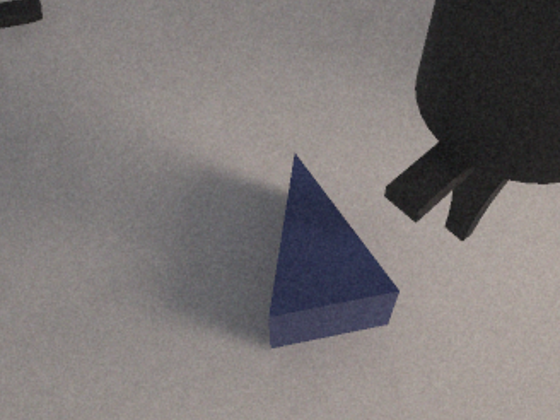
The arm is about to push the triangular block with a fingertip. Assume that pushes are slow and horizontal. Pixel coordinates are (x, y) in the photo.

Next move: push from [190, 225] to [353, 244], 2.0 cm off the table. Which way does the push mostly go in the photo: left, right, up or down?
right

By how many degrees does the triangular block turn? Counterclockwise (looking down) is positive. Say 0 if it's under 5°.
-52
